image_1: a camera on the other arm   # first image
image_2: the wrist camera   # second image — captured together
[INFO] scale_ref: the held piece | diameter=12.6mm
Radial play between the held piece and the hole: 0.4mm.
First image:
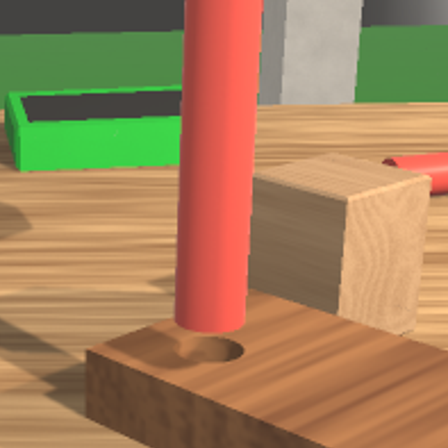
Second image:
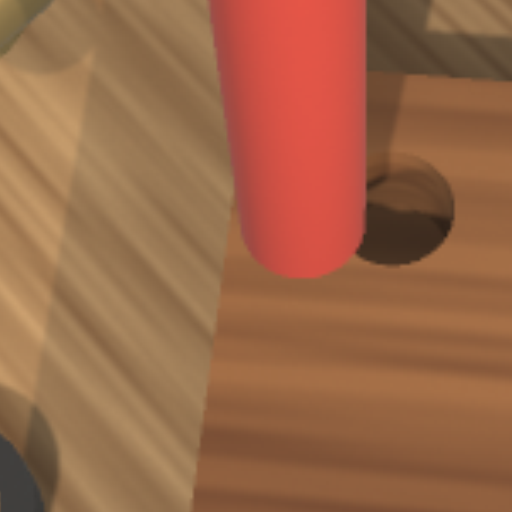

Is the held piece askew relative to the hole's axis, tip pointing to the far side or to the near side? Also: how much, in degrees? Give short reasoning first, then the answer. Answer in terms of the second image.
If it were straight, the held piece would be seen about 24° from end-on
It's seen about 24° from end-on
Its tail end leans 24 - 24 = 0°
=> 0 degrees
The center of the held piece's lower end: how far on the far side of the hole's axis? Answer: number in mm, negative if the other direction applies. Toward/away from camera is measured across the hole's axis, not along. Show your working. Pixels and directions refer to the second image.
The second image: tip at [302, 220], hole at [391, 207]
The first image: tip at [209, 320], hole at [209, 349]
Let g be the gap along the axis, d the offset away from the second image's camera, and s the offset to the right in the second image
s ≈ -9.2 mm
In the second image it looks -1.6 mm out along the axis: 0.41 g + 0.91 d + 0.05 s = -1.6
In the first image it looks 5.3 mm out along the axis: 0.92 g + 0.22 d + 0.32 s = 5.3
Solving: g = 10.4 mm, d = -5.9 mm
=> -5.9
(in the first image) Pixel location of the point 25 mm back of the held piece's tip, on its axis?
[215, 187]
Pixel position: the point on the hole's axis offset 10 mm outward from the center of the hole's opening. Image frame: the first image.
[211, 300]
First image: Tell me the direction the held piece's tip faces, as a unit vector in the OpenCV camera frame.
[0.04, 0.92, 0.38]
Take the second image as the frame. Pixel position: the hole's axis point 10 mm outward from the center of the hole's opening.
[393, 167]
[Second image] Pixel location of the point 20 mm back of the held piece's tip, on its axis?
[296, 131]
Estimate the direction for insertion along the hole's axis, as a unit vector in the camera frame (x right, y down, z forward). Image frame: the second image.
[0.08, 0.44, 0.89]
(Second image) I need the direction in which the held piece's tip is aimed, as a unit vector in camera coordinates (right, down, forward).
[0.08, 0.44, 0.89]
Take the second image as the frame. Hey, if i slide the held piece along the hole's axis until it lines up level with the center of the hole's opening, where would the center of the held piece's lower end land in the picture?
[305, 260]
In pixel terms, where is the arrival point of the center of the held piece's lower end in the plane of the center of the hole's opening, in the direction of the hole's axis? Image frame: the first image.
[206, 372]
